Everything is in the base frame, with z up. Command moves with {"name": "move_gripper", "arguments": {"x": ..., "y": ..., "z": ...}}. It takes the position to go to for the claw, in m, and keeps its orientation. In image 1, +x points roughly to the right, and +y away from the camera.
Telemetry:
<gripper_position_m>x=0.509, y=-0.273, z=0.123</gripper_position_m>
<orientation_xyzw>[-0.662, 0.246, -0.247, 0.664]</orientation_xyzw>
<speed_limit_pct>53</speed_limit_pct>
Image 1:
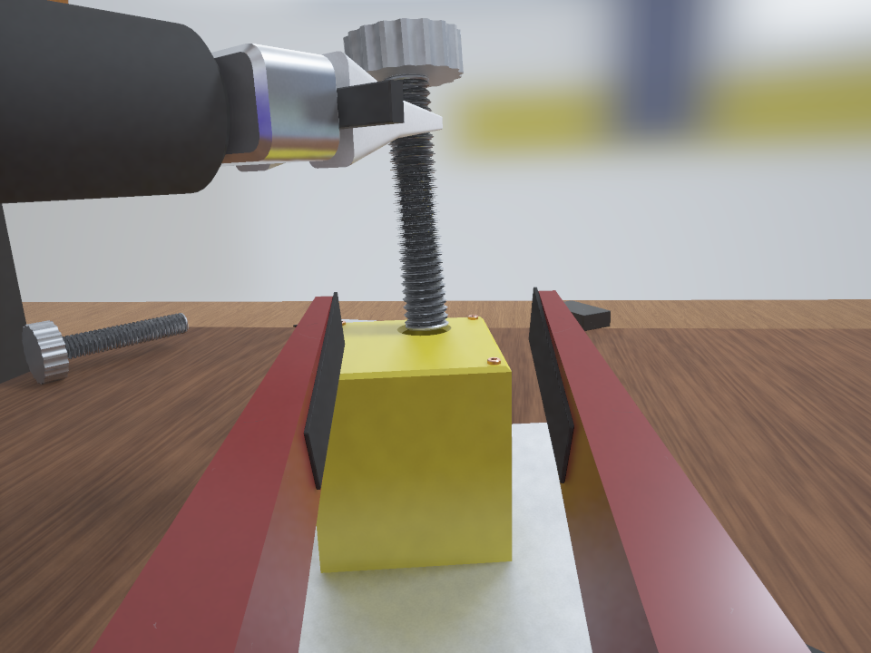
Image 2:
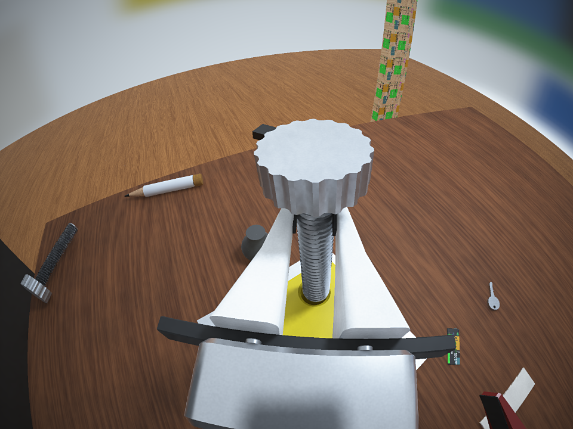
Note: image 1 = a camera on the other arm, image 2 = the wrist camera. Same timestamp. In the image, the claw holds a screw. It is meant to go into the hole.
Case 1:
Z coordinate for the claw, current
0.123
